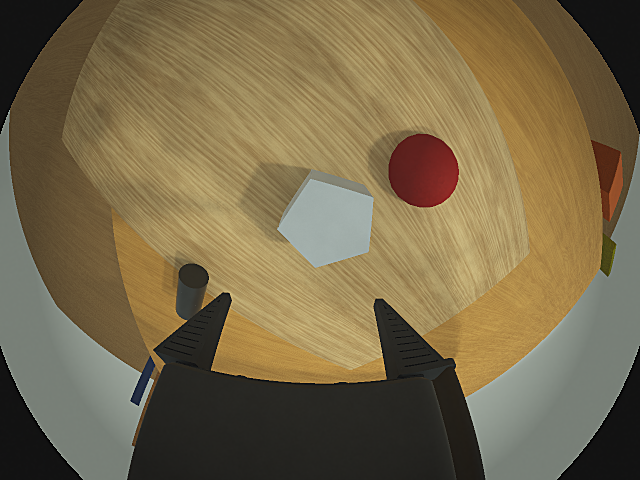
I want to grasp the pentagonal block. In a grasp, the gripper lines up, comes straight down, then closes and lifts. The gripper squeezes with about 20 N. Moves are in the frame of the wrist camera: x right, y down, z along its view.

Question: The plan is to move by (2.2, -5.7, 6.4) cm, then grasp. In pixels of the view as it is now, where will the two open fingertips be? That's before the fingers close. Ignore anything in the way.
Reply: (284, 211) and (380, 215)

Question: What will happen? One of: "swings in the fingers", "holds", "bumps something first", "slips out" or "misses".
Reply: bumps something first
